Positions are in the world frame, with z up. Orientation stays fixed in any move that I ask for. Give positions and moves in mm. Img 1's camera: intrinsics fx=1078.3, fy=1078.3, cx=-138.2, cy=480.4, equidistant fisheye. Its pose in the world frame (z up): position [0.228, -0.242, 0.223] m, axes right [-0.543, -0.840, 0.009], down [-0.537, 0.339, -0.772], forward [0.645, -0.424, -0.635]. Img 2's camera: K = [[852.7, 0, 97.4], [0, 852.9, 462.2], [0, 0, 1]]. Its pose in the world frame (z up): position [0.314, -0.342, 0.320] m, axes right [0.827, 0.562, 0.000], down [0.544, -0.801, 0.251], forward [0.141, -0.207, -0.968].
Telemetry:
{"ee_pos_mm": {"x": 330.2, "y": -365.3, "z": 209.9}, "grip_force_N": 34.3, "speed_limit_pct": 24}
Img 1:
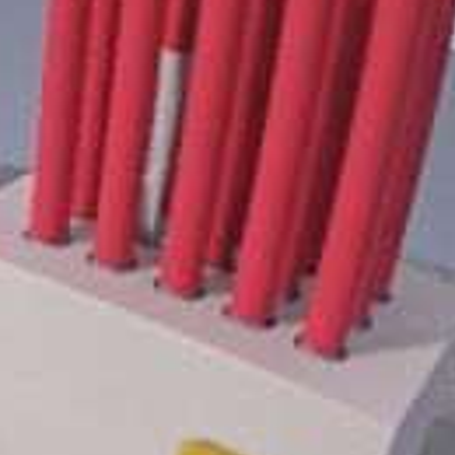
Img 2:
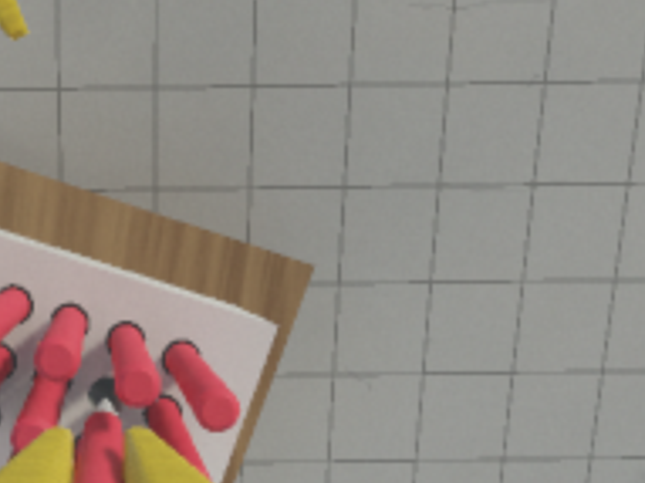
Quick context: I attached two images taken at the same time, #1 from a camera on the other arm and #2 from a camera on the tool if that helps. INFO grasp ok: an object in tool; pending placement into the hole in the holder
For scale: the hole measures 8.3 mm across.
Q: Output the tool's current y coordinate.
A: -365.3

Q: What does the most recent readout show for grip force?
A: 34.3 N
